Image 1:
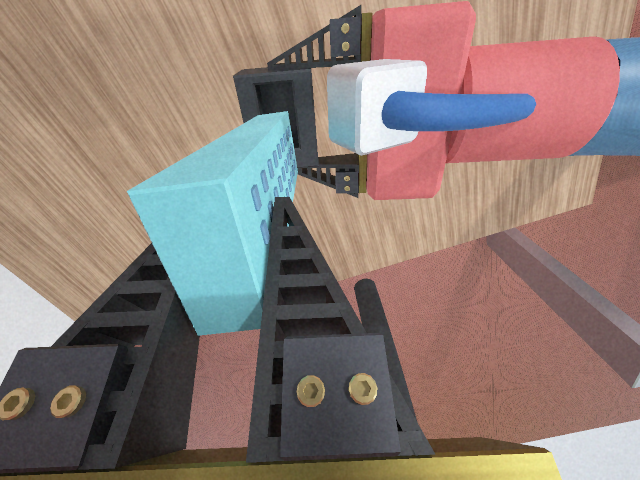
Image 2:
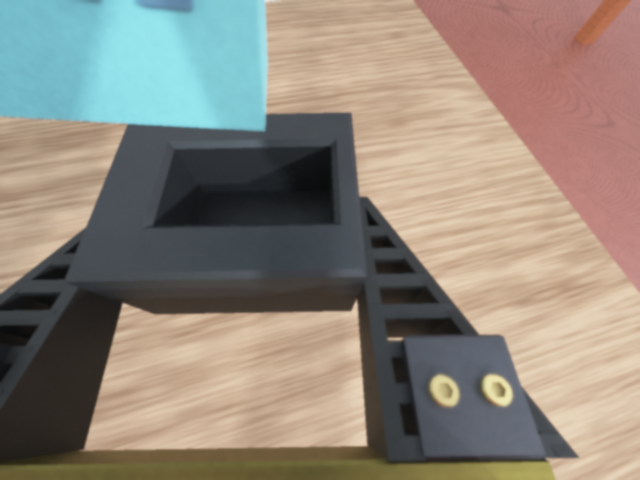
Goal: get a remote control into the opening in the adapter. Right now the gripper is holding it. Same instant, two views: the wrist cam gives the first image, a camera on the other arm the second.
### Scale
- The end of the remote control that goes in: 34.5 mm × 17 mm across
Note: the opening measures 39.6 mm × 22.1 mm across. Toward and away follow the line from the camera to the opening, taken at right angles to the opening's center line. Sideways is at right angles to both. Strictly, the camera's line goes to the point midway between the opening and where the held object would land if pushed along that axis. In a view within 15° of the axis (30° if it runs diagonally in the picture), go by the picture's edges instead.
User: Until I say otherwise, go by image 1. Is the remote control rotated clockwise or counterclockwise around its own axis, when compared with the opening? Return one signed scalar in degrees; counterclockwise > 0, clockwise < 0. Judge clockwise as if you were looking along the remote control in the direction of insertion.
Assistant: 3
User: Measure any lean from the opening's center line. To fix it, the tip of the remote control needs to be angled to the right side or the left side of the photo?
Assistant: It needs to be angled to the left side.
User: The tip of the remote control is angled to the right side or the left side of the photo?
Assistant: It is angled to the right side.
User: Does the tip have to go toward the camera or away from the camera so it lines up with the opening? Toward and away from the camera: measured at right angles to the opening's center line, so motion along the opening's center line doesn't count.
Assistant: Toward
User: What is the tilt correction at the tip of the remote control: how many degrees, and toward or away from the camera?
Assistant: 7° toward the camera
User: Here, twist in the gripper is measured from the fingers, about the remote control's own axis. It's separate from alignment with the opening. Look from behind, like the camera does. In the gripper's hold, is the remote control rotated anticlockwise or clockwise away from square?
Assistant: It's rotated anticlockwise by 5 degrees.
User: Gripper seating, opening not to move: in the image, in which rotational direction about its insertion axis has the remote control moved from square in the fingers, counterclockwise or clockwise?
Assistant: Counterclockwise
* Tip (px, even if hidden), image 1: (279, 144)
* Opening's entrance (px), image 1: (278, 119)
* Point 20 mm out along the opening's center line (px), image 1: (276, 127)
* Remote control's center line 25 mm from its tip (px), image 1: (273, 154)
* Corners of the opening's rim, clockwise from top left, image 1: (254, 85), (291, 82), (299, 148), (266, 151)
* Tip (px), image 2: (154, 88)
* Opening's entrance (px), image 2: (247, 179)
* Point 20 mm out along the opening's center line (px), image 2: (217, 103)
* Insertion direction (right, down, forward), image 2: [0.01, 0.44, 0.90]
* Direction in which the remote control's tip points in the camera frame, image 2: [-0.13, 0.46, 0.88]
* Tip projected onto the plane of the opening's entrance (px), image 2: (208, 181)
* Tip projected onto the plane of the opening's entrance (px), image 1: (281, 133)
